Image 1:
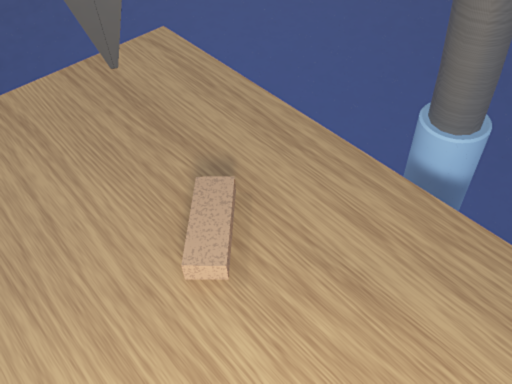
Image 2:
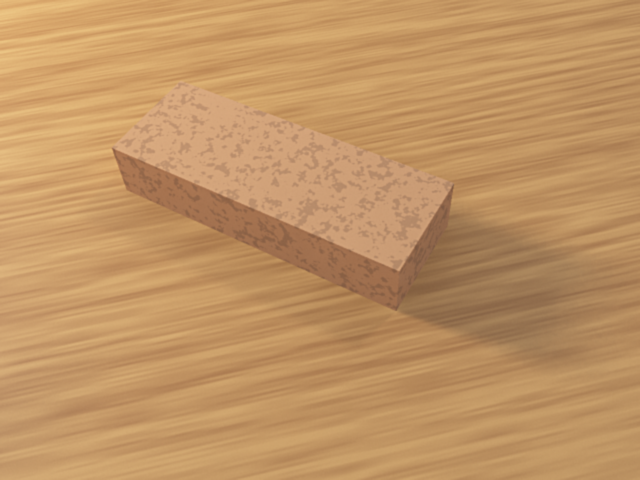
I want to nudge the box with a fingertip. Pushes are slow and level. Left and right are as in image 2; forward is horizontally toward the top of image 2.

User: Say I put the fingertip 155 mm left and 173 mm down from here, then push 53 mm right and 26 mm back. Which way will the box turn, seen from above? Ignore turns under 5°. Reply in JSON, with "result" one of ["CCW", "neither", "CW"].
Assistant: {"result": "neither"}
